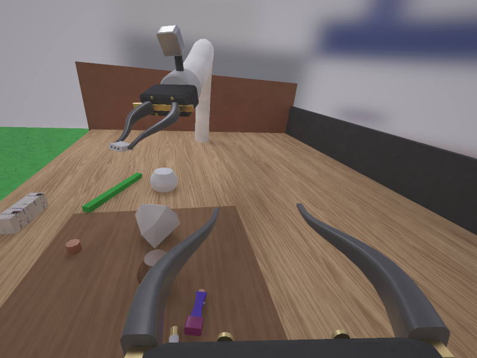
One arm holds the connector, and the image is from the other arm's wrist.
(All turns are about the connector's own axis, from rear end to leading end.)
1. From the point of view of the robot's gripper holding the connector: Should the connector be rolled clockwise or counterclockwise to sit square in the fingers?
Clockwise
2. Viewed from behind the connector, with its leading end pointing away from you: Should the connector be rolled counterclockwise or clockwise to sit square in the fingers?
Clockwise
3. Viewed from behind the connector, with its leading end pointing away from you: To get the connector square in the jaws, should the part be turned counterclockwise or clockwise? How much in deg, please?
Clockwise, 12°
